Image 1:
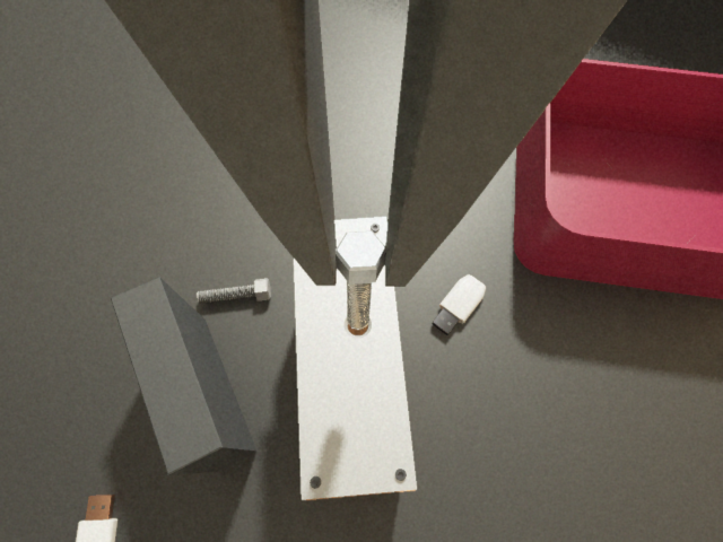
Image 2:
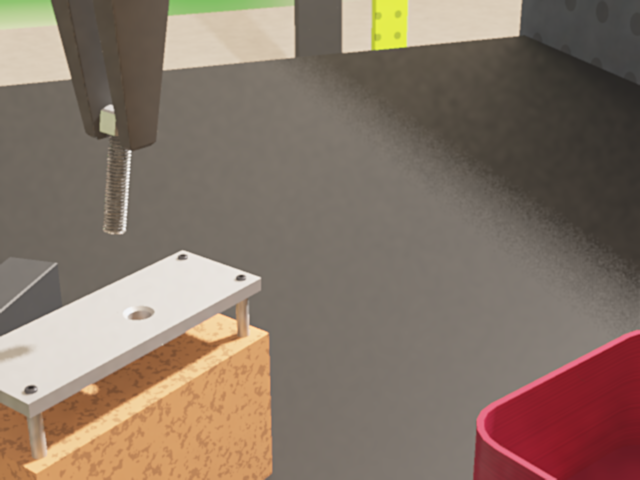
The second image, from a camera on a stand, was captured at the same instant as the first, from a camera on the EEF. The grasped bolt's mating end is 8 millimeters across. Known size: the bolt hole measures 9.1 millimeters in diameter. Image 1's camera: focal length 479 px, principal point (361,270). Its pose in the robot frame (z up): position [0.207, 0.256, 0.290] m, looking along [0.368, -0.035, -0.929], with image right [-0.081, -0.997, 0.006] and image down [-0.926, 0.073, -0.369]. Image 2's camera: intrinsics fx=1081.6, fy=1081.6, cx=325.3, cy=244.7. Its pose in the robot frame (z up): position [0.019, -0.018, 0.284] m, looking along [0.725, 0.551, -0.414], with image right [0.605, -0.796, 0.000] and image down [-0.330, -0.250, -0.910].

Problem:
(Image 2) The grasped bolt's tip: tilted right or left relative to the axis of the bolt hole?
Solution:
left

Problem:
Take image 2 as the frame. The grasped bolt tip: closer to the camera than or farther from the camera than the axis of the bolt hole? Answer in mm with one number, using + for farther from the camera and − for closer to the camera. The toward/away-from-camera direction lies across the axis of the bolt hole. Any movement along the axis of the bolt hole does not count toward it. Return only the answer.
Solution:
-4.9

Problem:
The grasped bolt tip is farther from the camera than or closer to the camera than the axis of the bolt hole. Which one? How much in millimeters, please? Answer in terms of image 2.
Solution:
4.9 mm closer

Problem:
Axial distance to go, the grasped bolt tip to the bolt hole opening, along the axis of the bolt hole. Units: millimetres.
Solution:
36.0 mm

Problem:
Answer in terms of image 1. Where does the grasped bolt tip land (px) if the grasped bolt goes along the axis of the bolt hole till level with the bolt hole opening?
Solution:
(358,343)

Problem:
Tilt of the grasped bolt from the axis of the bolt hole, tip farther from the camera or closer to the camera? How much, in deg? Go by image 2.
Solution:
4.8 degrees closer

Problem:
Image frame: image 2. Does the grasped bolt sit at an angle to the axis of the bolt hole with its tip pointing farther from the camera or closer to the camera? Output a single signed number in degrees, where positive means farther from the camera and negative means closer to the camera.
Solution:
-4.8

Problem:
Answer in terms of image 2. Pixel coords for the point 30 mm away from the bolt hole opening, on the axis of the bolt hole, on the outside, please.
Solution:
(133,239)

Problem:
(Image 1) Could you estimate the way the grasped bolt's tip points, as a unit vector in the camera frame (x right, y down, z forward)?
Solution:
[-0.02, 0.52, 0.86]

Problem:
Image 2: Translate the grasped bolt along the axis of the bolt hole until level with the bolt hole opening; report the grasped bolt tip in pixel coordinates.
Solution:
(122,320)

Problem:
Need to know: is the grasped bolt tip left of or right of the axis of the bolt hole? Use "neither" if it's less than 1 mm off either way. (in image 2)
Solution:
left

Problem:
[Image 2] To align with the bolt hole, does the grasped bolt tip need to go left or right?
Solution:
right

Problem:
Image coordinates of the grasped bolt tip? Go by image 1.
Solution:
(358,319)

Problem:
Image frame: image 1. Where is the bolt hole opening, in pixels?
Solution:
(357,324)

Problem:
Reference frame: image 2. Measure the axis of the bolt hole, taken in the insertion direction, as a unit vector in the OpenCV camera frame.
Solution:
[0.00, 0.91, 0.41]

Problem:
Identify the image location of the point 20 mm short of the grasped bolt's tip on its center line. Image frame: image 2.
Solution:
(117,176)

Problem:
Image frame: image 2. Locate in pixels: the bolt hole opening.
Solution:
(139,313)

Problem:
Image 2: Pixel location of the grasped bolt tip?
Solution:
(114,230)

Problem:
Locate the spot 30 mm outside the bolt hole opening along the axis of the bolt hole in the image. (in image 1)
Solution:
(357,302)
